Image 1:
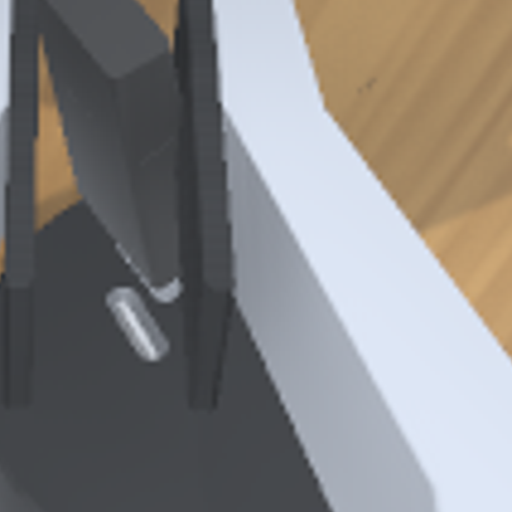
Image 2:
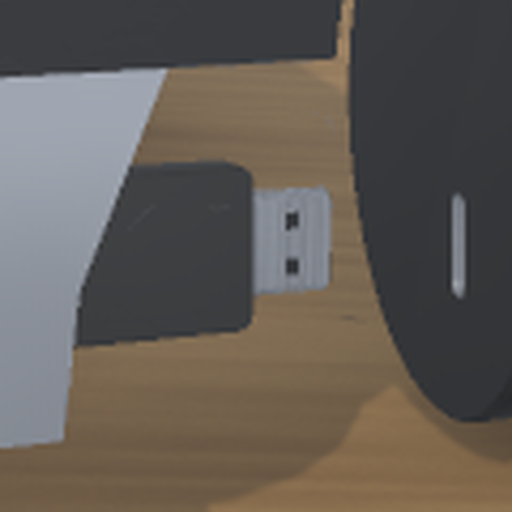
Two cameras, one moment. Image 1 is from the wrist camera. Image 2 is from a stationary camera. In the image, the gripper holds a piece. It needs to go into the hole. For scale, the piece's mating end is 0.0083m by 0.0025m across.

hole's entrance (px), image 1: (137, 323)
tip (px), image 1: (148, 266)
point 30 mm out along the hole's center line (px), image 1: (141, 107)
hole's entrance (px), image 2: (458, 245)
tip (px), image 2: (325, 237)
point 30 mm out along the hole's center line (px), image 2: (62, 280)
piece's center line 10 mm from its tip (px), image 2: (200, 247)
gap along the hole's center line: 10.6 mm
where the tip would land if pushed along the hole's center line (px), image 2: (458, 226)
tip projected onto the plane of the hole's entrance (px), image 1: (146, 335)
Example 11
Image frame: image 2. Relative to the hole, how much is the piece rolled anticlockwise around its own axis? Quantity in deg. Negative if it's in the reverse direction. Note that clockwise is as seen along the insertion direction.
+5
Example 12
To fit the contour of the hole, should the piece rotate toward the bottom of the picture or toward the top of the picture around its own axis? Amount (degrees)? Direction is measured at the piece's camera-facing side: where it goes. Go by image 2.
5° down
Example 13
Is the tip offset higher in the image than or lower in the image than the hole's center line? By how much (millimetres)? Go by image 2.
1.5 mm higher
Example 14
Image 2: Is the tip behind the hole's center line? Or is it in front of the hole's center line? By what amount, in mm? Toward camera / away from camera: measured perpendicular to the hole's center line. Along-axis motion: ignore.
0.3 mm in front
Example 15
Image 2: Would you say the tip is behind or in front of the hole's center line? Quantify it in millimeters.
0.3 mm in front
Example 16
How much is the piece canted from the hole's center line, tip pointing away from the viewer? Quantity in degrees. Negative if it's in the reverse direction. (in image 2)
+10
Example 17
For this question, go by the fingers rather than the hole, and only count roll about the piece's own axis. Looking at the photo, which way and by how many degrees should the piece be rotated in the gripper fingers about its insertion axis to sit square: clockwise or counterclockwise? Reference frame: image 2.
clockwise, 32°
